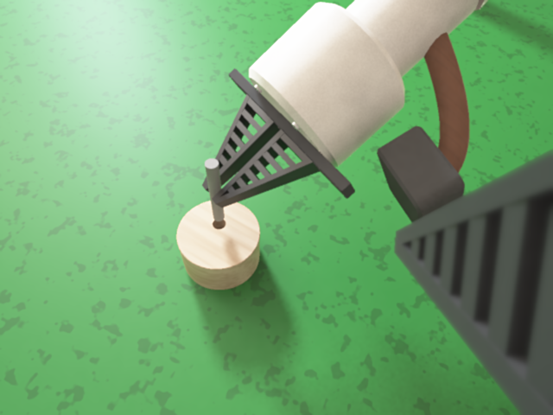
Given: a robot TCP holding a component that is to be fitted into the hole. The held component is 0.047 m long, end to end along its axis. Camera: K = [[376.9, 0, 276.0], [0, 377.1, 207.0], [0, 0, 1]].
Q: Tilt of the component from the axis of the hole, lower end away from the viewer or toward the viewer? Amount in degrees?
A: 0°
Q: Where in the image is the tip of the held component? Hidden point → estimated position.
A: (218, 216)
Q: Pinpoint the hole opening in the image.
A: (219, 223)
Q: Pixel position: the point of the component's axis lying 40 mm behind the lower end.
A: (212, 172)
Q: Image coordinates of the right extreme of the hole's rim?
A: (226, 222)
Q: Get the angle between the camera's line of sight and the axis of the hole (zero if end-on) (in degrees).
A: 35°
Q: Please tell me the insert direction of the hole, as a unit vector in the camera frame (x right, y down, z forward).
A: [-0.05, 0.60, 0.80]
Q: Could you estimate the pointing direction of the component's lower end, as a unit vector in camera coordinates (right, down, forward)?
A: [-0.04, 0.60, 0.80]
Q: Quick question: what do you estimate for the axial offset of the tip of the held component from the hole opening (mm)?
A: 7.9 mm
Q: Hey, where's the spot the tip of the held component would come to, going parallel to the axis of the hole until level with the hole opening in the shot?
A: (219, 223)
